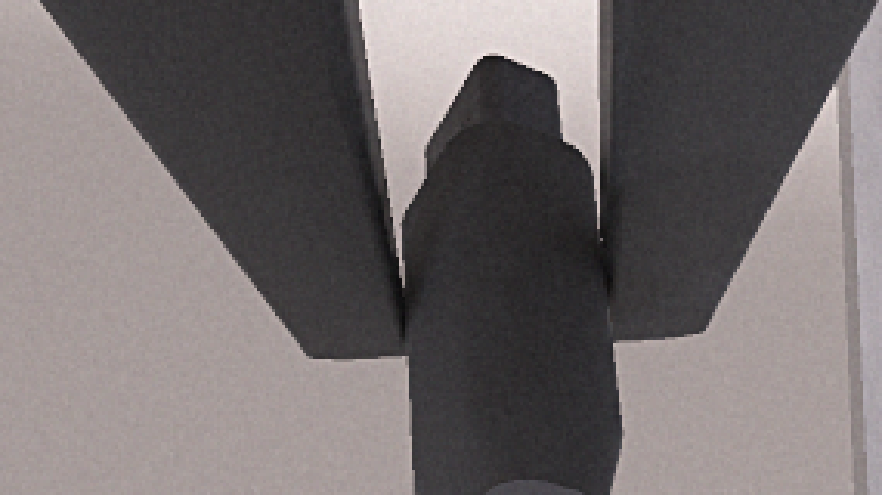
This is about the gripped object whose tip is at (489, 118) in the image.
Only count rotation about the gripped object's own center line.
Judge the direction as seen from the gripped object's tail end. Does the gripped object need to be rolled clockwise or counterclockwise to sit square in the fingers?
Counterclockwise

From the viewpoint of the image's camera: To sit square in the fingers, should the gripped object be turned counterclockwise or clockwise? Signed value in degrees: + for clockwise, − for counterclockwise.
-30

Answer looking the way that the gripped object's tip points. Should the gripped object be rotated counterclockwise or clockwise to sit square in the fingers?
Counterclockwise
